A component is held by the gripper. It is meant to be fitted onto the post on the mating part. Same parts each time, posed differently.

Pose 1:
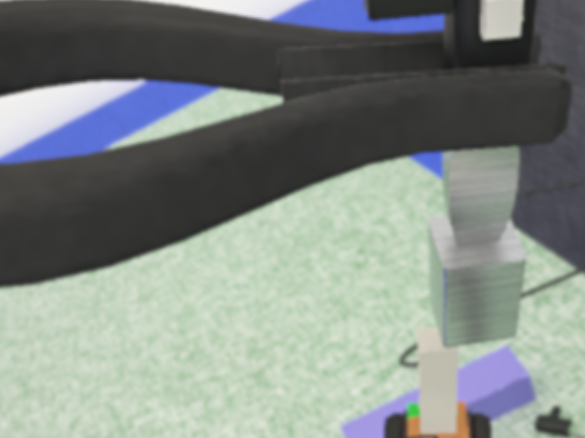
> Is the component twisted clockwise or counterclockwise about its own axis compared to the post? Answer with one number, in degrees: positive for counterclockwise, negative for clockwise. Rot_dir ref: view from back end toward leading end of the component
9
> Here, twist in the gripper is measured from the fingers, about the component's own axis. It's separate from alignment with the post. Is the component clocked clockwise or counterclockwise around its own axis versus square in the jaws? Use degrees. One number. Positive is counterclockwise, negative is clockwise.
0
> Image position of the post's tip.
(437, 339)

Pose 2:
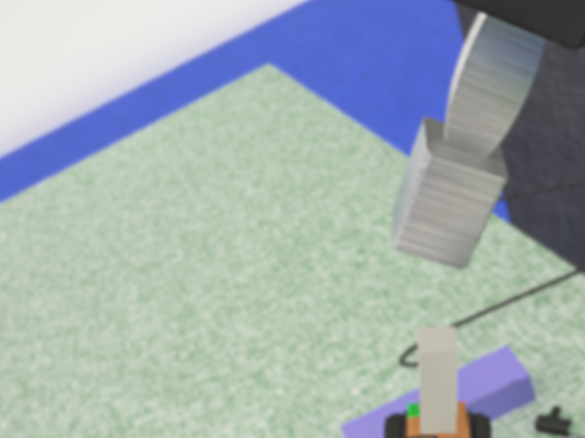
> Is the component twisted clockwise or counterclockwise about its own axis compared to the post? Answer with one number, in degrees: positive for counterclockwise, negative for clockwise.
0
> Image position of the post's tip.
(437, 339)

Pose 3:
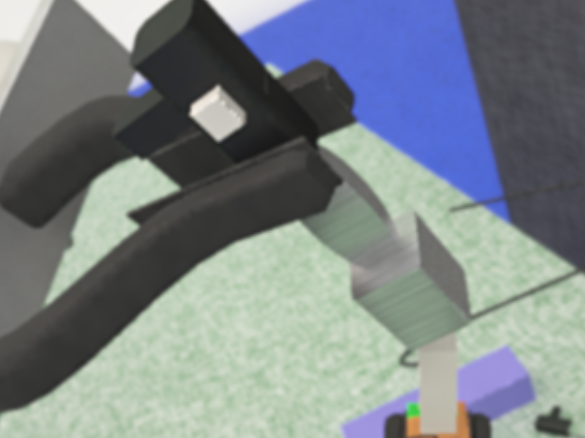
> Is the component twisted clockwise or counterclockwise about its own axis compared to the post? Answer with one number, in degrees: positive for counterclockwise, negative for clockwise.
-1
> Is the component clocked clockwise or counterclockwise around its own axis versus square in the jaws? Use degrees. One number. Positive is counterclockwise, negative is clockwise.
15
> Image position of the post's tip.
(437, 339)

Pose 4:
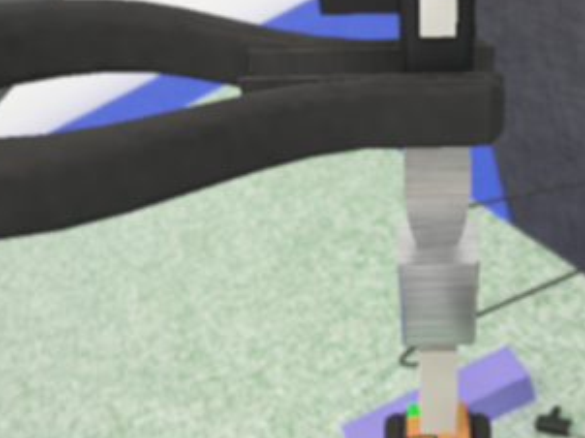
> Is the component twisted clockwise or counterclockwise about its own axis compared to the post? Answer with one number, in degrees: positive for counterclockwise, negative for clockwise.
0
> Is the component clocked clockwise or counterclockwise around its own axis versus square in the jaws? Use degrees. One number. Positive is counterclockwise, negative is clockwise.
0
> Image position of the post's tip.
(437, 339)

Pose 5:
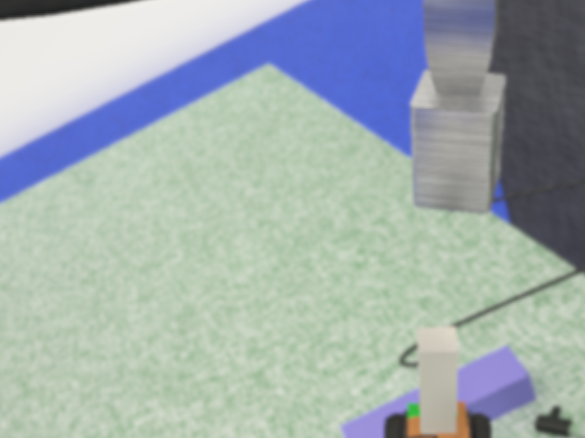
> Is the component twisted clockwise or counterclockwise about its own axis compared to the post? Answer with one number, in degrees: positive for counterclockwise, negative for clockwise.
-13
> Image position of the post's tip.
(437, 339)

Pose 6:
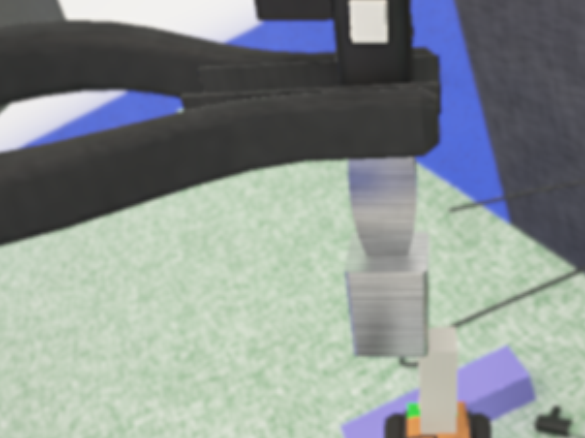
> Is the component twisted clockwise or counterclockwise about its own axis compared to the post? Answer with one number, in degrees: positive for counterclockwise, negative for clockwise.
-4
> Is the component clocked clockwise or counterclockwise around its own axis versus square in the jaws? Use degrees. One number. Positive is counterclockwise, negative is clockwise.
0
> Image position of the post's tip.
(437, 339)

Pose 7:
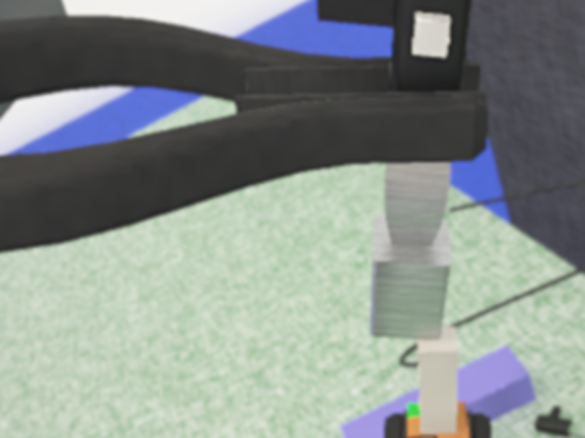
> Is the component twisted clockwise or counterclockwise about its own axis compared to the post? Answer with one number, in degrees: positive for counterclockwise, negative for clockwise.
-1
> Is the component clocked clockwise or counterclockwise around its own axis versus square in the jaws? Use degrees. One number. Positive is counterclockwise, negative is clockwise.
-1
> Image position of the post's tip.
(437, 339)

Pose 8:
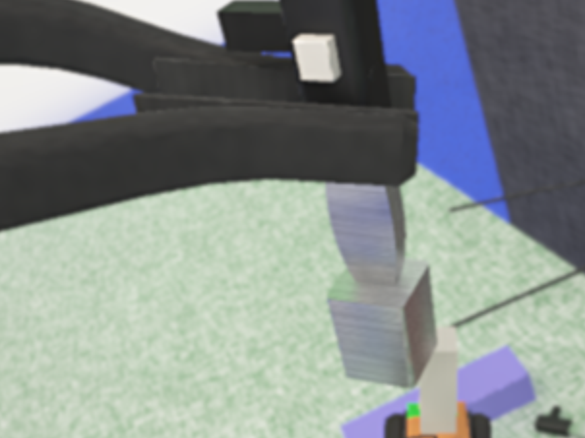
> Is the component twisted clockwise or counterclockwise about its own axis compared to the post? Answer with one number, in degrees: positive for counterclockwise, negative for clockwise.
-22
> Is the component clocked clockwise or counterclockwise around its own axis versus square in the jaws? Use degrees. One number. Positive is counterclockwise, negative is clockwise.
-22
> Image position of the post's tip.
(437, 339)
